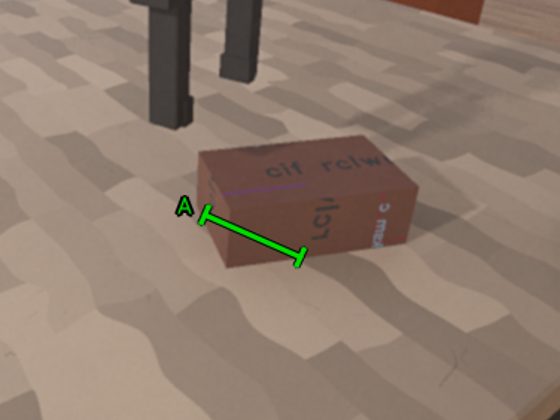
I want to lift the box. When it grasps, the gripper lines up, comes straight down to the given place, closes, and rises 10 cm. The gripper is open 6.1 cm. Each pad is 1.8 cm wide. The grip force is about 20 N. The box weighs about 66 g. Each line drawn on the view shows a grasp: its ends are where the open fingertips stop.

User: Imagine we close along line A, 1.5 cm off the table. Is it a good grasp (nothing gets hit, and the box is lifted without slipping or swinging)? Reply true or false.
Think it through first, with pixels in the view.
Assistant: Open fingertips: (204, 214) and (300, 257)
Way in: a finger hits the box at (215, 171).
Answer: false
